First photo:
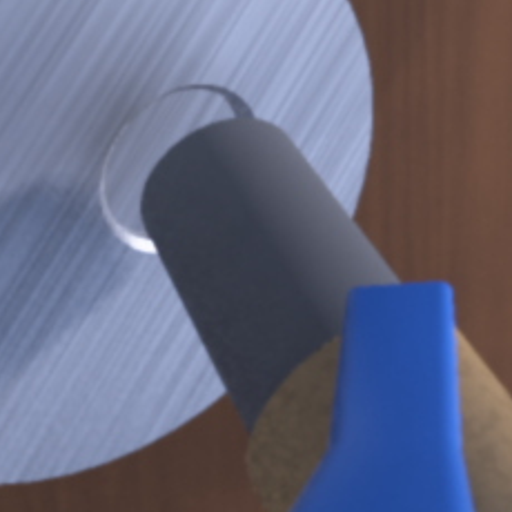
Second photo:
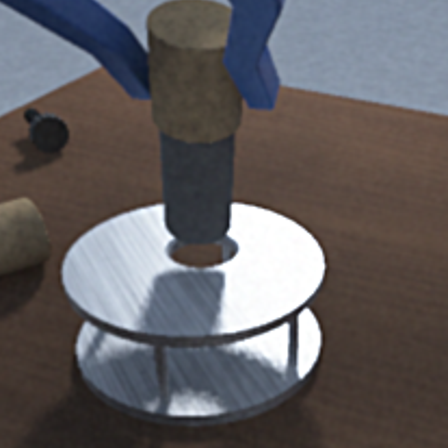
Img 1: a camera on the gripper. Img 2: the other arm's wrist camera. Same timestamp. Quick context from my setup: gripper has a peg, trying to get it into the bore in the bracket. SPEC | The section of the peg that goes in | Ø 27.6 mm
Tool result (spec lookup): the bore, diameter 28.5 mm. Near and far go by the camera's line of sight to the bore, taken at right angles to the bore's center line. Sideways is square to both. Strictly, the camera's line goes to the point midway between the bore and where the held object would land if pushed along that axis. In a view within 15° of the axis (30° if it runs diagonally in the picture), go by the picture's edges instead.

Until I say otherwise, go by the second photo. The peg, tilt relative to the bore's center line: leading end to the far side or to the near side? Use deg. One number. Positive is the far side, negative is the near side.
14
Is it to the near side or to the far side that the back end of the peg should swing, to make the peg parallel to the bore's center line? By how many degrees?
far side, 14°
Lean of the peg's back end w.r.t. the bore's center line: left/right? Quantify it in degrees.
right, 2°
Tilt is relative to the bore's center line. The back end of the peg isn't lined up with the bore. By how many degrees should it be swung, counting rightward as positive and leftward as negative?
-2°
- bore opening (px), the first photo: [185, 169]
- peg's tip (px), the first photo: [222, 188]
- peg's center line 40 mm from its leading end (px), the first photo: [329, 358]
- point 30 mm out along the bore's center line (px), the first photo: [284, 243]
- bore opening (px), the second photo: [202, 248]
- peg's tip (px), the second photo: [198, 221]
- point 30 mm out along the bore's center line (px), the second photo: [198, 181]
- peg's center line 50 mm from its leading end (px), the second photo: [197, 114]
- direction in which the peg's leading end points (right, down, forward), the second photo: [-0.11, 0.60, 0.79]
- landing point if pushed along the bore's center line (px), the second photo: [199, 247]
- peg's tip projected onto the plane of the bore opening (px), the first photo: [185, 160]
